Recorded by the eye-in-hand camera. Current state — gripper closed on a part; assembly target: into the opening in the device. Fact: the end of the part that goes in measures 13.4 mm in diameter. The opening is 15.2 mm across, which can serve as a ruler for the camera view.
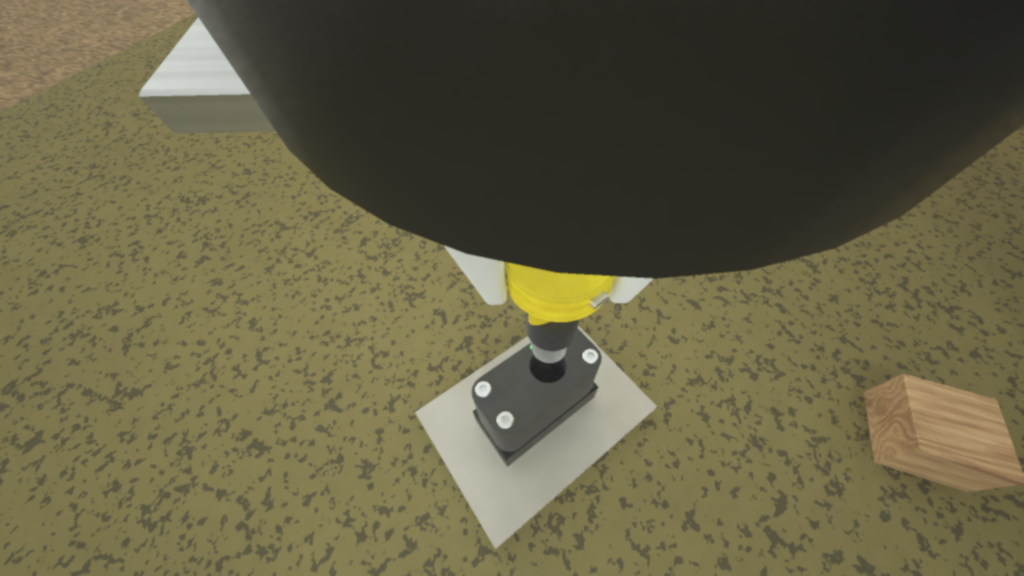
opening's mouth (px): (547, 365)
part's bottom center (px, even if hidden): (549, 347)
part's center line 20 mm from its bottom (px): (552, 322)
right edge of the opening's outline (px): (566, 367)
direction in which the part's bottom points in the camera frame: [0.02, 0.53, 0.85]
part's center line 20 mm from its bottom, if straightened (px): (551, 320)
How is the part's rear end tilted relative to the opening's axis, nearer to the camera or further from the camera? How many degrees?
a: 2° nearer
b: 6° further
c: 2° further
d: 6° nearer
a
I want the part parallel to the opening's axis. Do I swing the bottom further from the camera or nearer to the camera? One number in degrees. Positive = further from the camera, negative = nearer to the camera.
-2
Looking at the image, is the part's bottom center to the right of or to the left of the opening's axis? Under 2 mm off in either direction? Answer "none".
none
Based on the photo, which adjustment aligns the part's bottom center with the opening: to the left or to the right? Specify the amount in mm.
0.3 mm right
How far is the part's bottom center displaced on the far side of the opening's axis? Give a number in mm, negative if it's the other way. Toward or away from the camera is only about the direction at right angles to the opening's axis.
+1.6
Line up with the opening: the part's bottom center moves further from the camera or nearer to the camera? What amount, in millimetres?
1.6 mm nearer
